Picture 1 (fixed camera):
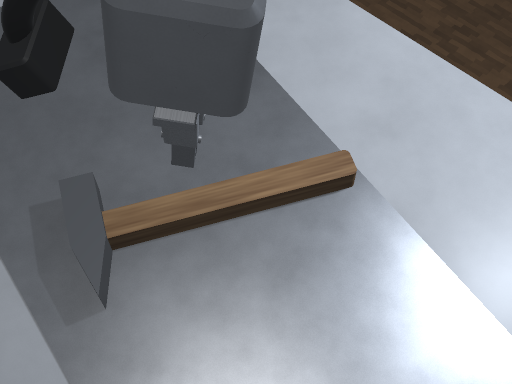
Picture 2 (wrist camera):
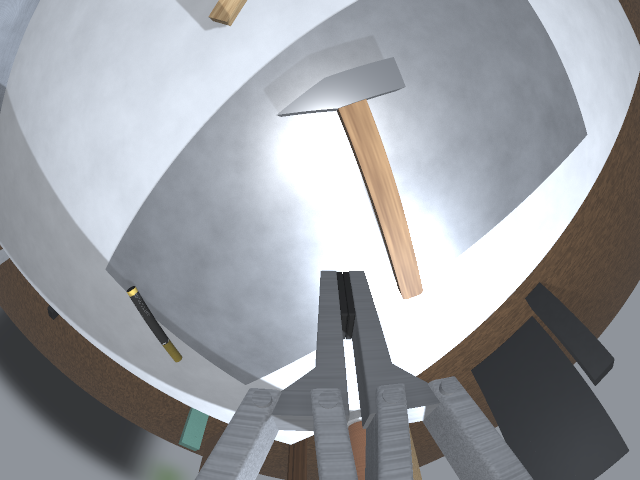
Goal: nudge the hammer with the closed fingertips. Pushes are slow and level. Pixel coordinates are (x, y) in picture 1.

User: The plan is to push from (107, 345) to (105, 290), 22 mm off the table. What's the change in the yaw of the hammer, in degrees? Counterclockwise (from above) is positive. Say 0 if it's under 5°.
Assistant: 0
